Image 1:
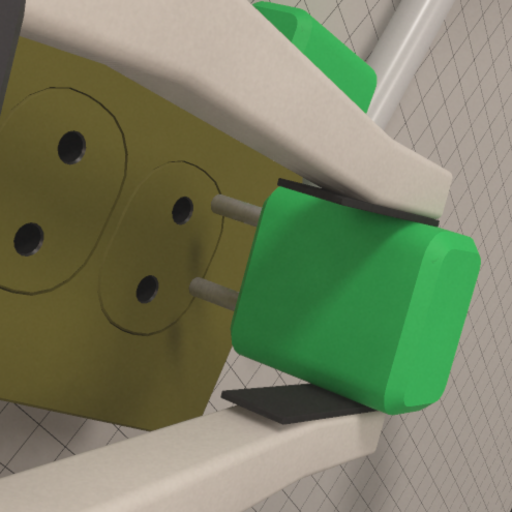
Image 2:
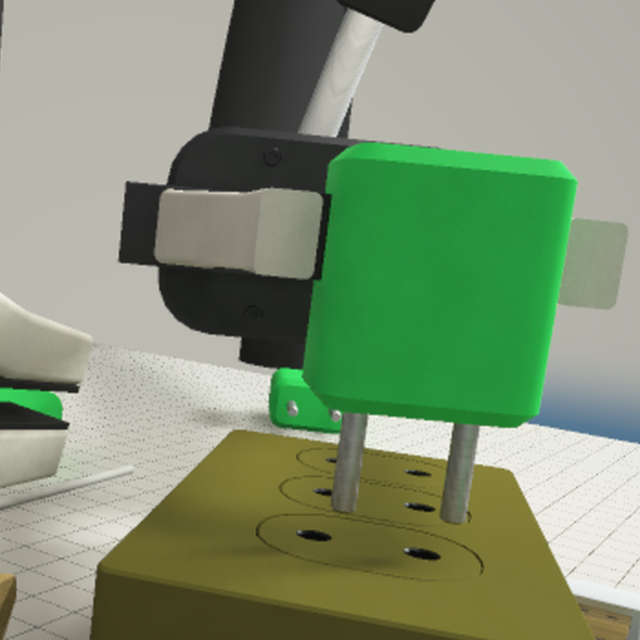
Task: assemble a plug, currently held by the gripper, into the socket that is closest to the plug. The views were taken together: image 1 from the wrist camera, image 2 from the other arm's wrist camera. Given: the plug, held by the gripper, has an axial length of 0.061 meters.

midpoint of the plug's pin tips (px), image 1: (205, 244)
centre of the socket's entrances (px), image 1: (165, 249)
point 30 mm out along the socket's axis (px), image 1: (272, 288)
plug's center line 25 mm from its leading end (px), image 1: (295, 276)
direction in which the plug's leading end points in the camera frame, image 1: [-0.87, -0.29, 0.39]
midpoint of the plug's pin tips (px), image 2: (397, 516)
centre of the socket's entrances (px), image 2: (367, 544)
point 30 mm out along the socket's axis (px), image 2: (390, 379)
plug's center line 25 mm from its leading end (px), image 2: (417, 374)
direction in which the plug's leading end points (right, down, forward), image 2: [-0.10, 0.98, 0.17]
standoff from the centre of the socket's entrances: 7 mm
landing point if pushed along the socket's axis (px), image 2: (391, 553)
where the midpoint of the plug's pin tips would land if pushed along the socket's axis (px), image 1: (182, 236)
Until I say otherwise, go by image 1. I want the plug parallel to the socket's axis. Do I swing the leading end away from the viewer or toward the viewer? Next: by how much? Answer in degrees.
away, 1°
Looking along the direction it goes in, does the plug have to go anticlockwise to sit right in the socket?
No
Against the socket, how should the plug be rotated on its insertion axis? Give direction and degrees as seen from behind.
Clockwise 14°
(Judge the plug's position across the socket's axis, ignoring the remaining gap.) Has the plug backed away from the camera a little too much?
Yes
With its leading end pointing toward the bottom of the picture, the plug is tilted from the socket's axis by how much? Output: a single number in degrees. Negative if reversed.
0
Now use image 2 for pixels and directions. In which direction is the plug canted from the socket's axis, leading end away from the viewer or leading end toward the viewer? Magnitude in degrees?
away, 1°
